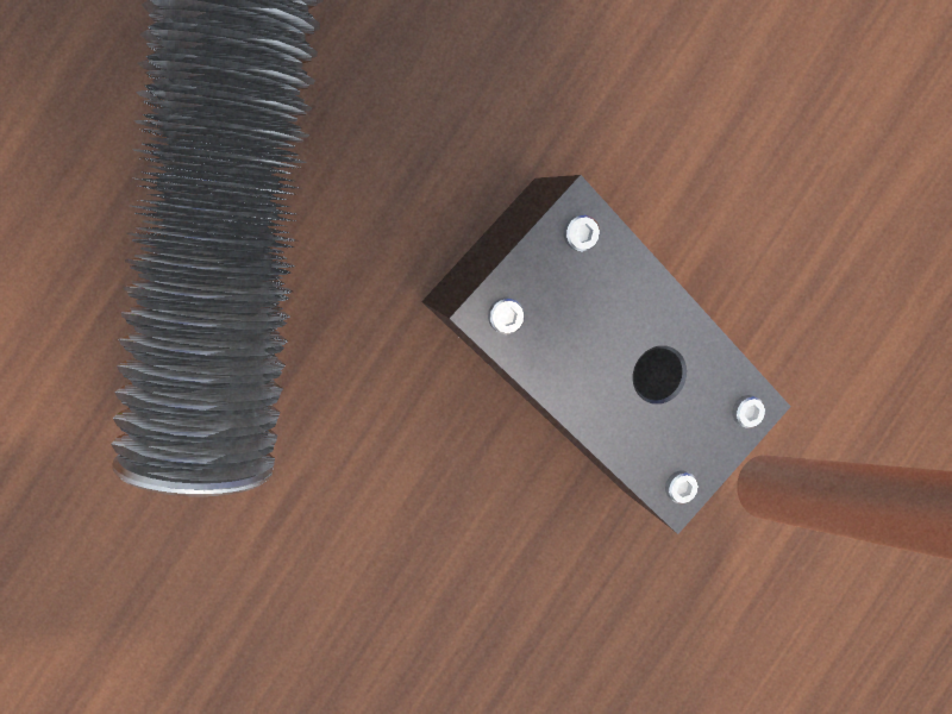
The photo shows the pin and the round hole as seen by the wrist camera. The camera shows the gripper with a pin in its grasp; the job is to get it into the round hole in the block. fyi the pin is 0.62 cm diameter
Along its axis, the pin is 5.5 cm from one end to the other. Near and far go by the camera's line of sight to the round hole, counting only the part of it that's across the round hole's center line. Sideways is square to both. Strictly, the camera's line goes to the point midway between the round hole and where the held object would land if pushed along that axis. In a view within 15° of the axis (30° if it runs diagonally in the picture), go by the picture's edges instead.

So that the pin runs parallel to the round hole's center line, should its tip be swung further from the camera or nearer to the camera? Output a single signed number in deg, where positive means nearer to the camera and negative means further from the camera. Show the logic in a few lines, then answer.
If it were straight, the pin would be seen about 40° from end-on
It's seen about 34° from end-on
Its back end leans 40 - 34 = 6° nearer to the camera, so its tip points further from the camera
Final answer: 6

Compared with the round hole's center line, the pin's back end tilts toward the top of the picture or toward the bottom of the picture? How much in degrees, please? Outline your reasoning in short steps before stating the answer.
Tip at [762, 486]
20 mm back along its center line: [922, 510]
If it were straight, that would be at [923, 576]
The difference has a component of 58.9 px toward the top of the picture
At about 13.47 px/mm, that's 58.9 / 13.47 = 4.4 mm
Its back end leans asin(4.4 / 20) = 13° that way, so its tip points toward the bottom of the picture
Final answer: up, 13°

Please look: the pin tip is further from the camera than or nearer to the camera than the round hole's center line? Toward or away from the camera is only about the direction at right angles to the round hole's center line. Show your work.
Tip at [762, 486], round hole at [660, 375]
Gap along the axis ≈ 38.9 mm
Pushed straight in, it lands at [600, 395]
Its miss has a component of 44.4 px nearer to the camera
Scale that way ≈ 6.16 px/mm
Offset = 44.4 / 6.16 = 7.2 mm
Final answer: nearer

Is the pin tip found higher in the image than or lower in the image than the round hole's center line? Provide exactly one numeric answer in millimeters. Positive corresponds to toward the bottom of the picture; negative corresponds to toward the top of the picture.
6.4

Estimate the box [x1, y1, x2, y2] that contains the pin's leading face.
[738, 458, 786, 514]

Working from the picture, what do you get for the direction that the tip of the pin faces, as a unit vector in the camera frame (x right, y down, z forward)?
[-0.25, 0.07, 0.97]

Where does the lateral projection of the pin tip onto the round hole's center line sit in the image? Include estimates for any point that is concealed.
[845, 454]
